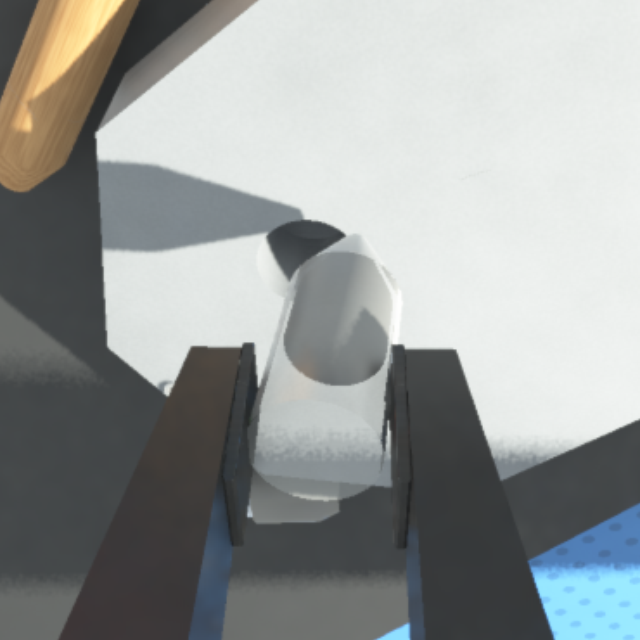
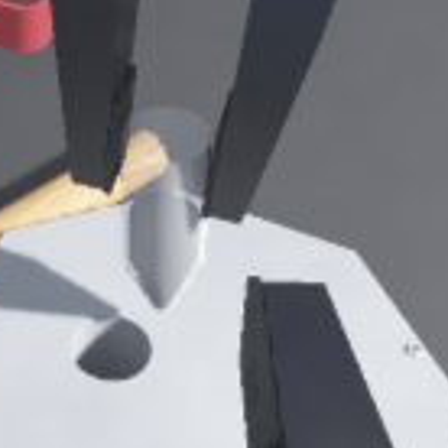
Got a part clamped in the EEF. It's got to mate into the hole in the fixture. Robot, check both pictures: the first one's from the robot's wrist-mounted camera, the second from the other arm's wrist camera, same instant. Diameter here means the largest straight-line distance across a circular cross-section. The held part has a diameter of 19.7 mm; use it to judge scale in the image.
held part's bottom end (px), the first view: (355, 245)
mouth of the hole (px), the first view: (307, 263)
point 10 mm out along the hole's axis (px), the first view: (305, 293)
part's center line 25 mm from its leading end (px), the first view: (339, 325)
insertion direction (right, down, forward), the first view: [0.03, -0.64, 0.77]
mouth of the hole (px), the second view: (111, 347)
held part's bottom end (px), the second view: (161, 305)
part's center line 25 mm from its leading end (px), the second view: (163, 233)
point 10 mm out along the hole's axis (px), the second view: (114, 323)
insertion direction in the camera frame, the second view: [-0.07, 0.67, 0.74]
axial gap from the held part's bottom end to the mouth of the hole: 8.6 mm
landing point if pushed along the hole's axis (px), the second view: (157, 326)
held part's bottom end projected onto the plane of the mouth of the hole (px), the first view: (355, 220)

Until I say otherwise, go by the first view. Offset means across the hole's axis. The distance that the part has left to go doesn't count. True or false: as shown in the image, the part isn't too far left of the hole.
True

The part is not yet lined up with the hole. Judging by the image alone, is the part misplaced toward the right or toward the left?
Toward the right

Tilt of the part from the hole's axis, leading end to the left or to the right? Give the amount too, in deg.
right, 6°

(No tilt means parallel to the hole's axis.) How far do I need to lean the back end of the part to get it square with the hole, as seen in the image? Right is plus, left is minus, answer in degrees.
6°

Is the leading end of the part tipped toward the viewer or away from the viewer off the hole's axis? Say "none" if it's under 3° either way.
none

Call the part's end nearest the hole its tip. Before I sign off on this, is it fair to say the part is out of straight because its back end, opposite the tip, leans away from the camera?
No

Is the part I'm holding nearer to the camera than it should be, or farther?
It's nearer than it should be.
